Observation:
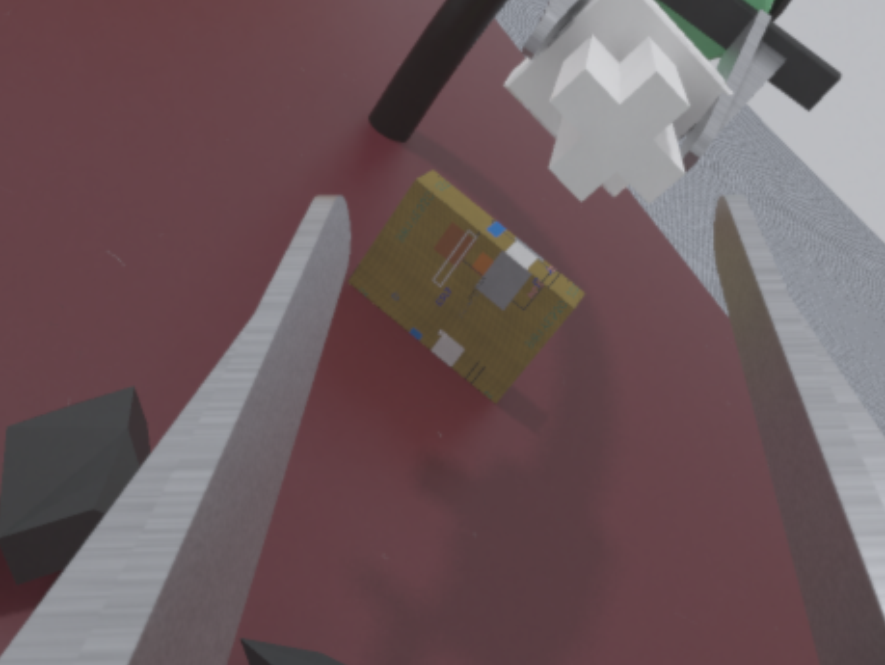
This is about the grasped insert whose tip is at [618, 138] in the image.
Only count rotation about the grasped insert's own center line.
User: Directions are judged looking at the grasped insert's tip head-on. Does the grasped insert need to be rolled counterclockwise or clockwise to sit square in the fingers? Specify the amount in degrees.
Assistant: Counterclockwise, 12°
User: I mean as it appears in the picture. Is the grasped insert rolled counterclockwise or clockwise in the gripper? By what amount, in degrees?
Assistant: Clockwise, 12°
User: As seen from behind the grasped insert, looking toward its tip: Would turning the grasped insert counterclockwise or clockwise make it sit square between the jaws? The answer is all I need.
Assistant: Clockwise
